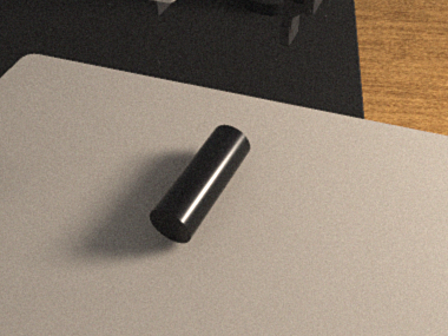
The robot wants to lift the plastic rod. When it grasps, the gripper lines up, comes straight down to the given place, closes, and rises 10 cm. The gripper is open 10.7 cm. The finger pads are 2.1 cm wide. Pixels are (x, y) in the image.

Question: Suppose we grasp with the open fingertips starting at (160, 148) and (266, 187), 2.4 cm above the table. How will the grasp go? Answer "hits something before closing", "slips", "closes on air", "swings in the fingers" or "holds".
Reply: holds
